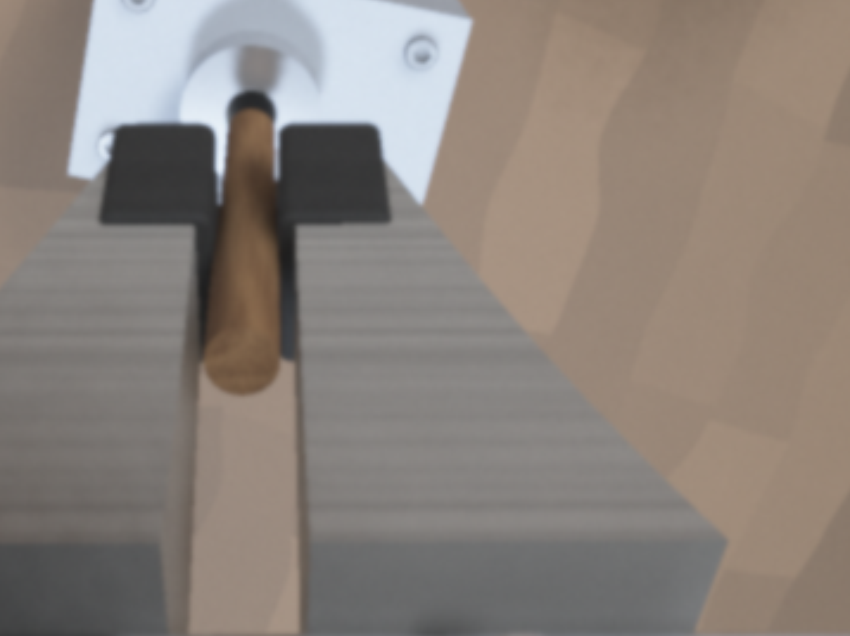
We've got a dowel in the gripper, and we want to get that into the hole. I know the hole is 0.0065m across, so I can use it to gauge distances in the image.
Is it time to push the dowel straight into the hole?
Yes. It's lined up and straight, so guide it straight in.

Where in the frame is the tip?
(250, 133)

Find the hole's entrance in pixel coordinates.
(251, 114)

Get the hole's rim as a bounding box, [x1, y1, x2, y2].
[226, 90, 276, 138]

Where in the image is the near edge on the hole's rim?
(252, 90)

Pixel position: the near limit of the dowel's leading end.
(252, 109)

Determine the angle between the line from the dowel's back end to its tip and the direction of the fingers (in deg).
17

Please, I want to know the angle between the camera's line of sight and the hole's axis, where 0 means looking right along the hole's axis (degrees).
17

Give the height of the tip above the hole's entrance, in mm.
8.0
